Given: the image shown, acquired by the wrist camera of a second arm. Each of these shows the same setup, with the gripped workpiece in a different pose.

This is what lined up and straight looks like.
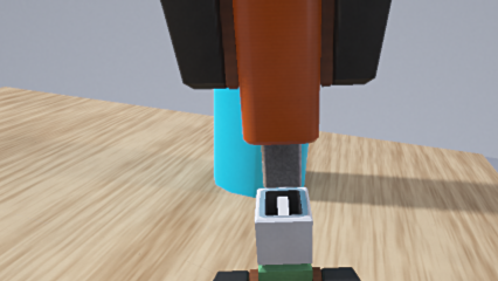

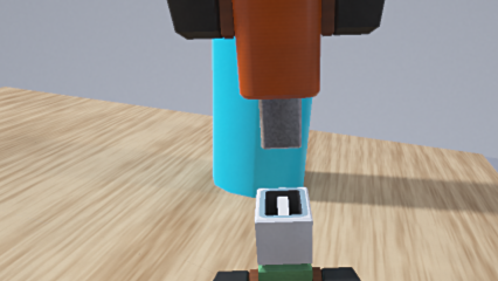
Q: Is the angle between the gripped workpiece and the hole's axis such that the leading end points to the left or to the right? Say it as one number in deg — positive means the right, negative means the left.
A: 0
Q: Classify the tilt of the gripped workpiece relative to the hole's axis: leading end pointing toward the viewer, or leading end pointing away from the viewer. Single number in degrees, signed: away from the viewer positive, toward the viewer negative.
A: 0
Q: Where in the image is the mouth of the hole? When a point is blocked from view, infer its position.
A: (282, 202)

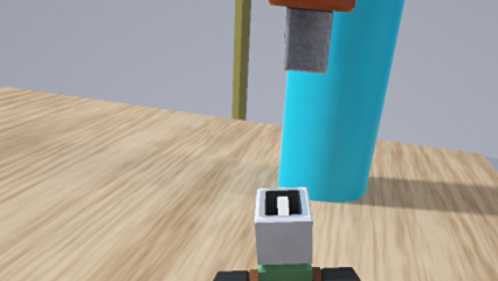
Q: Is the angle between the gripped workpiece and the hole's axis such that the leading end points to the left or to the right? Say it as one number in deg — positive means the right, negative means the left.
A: -6
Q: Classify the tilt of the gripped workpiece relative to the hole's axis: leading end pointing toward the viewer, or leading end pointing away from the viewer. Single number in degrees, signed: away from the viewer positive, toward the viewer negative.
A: 0
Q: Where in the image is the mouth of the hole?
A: (282, 202)

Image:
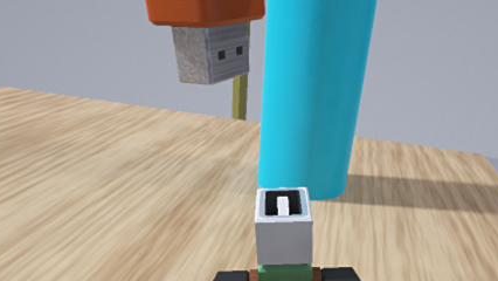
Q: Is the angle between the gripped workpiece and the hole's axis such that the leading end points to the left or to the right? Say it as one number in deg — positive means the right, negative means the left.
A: 0
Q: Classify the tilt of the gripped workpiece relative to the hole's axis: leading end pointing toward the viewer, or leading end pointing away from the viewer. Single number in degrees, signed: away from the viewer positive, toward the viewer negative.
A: 1
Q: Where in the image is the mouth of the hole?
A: (282, 202)

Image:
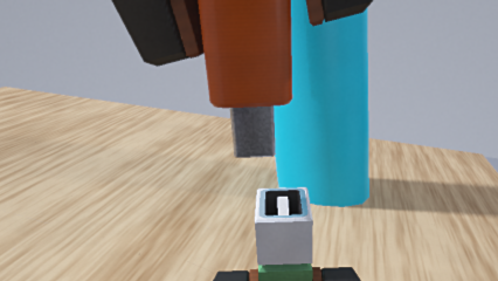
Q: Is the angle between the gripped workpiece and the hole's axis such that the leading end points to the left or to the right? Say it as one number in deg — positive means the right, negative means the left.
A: 0
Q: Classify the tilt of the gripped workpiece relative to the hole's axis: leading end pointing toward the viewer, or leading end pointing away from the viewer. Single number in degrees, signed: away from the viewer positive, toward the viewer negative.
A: 0
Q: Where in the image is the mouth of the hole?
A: (282, 202)

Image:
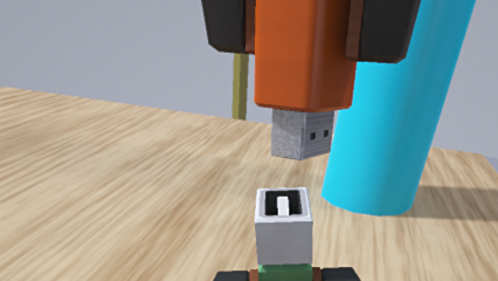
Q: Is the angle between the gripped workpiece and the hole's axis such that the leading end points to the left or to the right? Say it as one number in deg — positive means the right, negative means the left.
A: -5
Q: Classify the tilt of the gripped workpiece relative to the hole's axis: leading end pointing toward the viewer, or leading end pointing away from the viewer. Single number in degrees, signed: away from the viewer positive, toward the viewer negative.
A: -7
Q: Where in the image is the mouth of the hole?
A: (282, 202)

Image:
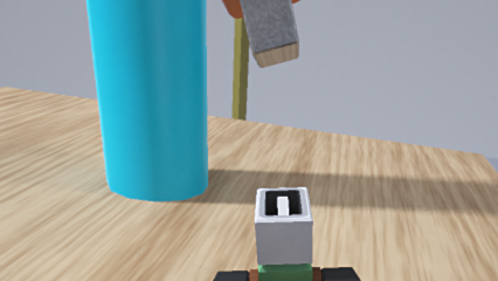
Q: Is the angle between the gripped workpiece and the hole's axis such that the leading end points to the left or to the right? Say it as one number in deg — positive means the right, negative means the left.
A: 12
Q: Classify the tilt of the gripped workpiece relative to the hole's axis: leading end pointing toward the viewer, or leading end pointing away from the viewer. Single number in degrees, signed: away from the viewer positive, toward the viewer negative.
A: -15
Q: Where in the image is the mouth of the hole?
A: (282, 202)

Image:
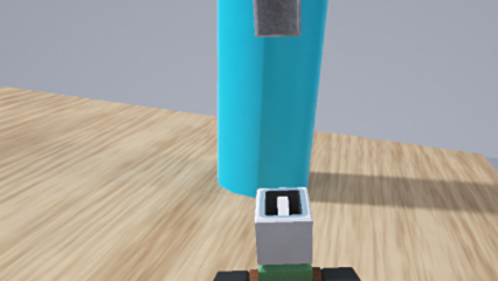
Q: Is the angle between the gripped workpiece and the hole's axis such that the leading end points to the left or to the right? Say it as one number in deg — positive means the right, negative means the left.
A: 0
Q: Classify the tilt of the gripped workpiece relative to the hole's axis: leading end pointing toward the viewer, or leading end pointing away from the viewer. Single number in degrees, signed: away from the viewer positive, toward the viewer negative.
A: 0
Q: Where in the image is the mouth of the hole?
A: (282, 202)
